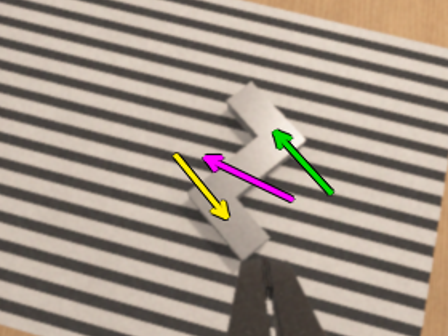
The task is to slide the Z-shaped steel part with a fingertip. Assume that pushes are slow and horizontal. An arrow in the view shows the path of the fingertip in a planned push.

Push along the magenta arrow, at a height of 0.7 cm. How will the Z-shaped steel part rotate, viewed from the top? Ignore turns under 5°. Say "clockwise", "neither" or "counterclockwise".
clockwise
